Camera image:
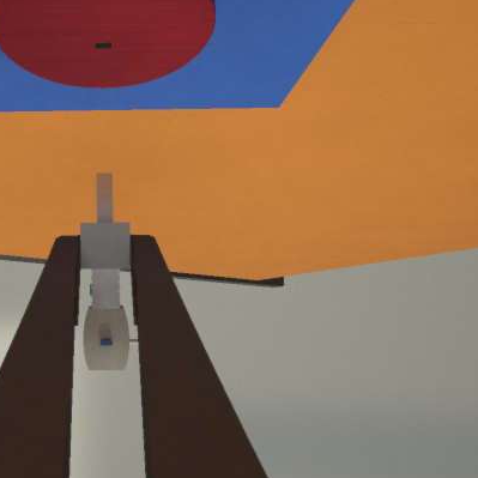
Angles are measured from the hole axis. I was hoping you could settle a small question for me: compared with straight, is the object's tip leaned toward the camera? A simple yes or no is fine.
Yes
